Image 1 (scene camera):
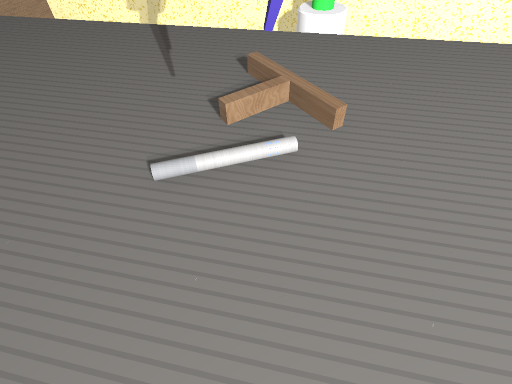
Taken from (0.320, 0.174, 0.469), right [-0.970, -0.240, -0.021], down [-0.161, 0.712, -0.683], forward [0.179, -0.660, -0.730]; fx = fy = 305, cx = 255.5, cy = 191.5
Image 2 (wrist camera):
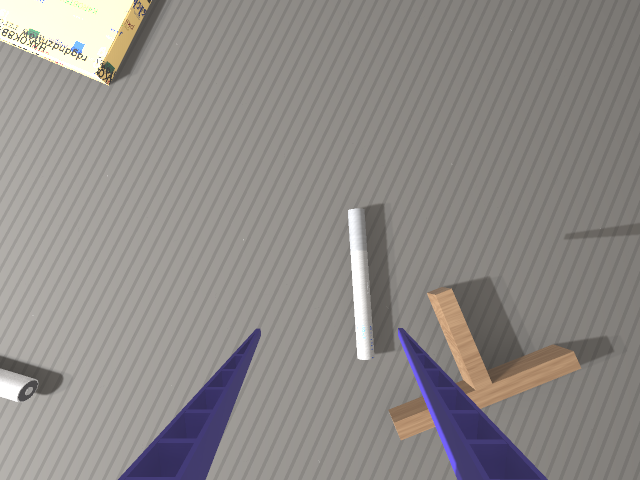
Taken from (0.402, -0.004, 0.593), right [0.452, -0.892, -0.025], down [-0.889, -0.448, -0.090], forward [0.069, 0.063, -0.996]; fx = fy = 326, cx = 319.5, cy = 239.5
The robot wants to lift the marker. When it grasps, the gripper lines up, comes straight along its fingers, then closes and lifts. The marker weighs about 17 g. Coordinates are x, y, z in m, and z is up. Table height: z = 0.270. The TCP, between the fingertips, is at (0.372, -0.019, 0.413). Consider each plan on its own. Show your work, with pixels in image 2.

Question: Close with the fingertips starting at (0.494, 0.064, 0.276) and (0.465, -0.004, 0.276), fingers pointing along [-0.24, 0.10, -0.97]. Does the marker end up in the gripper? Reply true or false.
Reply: Open fingertips: (309, 156) and (358, 211)
Their height above the table: 0.006 m
Way in: a finger hits the marker at (359, 209).
Answer: false

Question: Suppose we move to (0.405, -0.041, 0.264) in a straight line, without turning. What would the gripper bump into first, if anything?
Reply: Path of the gripper's tip: (329, 331) to (363, 283)
Height above the table: 0.143 m to -0.006 m
After 0.148 m, a finger hits the table at (402, 286).
Answer: The table

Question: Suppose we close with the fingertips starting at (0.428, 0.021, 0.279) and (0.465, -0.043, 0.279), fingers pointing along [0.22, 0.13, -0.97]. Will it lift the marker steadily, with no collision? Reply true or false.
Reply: Open fingertips: (318, 233) and (394, 228)
Their height above the table: 0.009 m
Way in: clear.
The fingers overlap it by 0.008 m from their tips.
Width at the pads: 0.015 m
Once gripped, the pads press on it about 5° from head-on.
Weight: about 17 g
Center of mass: (360, 281)
The pads can hold that.
Answer: true

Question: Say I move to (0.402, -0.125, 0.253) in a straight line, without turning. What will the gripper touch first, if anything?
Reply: Path of the gripper's tip: (329, 331) to (435, 323)
Height above the table: 0.143 m to -0.017 m
After 0.142 m, a finger hits the T-shaped block at (462, 326).
Answer: The T-shaped block

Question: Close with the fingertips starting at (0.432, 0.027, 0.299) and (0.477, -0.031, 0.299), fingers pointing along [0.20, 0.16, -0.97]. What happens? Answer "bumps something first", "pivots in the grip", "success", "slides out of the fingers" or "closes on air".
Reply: Open fingertips: (312, 224) and (392, 208)
Their height above the table: 0.029 m
Way in: clear.
Between the pads: nothing. They close 0.013 m short of it.
Answer: closes on air
